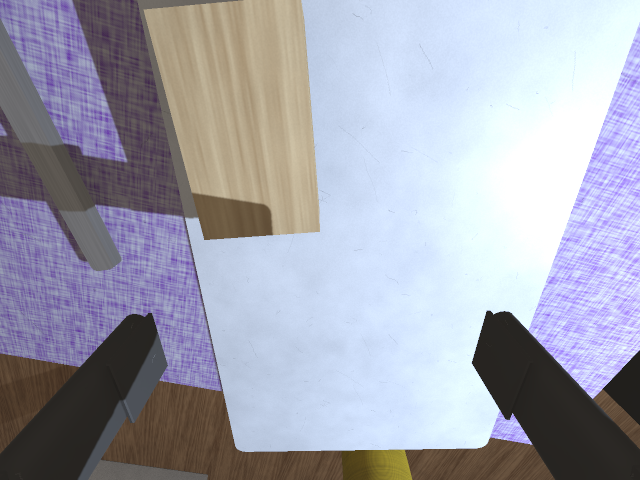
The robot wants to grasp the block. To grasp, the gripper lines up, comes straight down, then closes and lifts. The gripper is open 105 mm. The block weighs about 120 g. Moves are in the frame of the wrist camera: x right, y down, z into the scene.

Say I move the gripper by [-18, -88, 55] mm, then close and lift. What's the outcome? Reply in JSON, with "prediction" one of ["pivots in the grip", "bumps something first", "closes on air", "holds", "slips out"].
{"prediction": "holds"}
